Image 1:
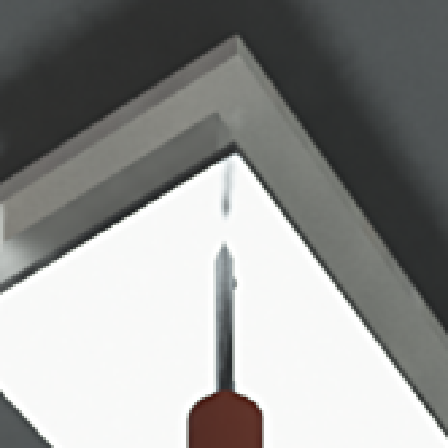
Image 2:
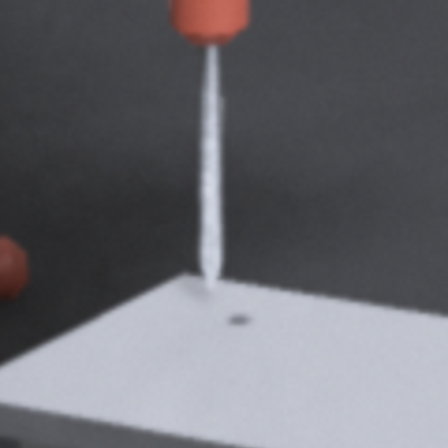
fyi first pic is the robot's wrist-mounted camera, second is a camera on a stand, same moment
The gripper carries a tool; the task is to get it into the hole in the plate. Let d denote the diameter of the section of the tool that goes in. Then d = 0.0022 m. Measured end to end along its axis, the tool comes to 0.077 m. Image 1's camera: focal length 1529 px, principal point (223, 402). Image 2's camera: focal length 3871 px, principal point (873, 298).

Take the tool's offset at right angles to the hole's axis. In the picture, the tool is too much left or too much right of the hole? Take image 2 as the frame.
Too much left
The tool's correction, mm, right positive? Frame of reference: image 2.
2.6 mm
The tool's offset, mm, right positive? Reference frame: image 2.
-2.6 mm
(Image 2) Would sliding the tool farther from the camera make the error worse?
Yes
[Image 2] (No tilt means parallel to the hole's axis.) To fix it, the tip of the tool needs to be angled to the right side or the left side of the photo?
It needs to be angled to the right side.
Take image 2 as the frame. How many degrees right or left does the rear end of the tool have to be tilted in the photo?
2° left.
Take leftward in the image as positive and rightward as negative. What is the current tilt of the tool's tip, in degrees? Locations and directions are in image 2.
2°
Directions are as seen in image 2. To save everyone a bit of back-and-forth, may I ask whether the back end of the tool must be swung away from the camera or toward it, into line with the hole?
Away
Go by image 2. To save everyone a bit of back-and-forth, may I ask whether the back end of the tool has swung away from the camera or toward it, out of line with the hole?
Toward
